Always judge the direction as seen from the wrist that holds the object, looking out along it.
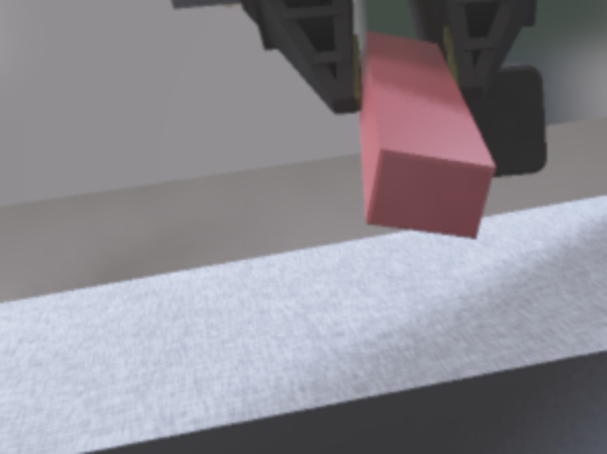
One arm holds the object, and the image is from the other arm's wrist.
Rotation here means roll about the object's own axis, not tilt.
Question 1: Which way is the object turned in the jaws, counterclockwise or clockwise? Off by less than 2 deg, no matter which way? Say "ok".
counterclockwise
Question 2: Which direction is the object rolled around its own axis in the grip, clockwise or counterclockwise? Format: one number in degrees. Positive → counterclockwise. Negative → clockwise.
+16.0
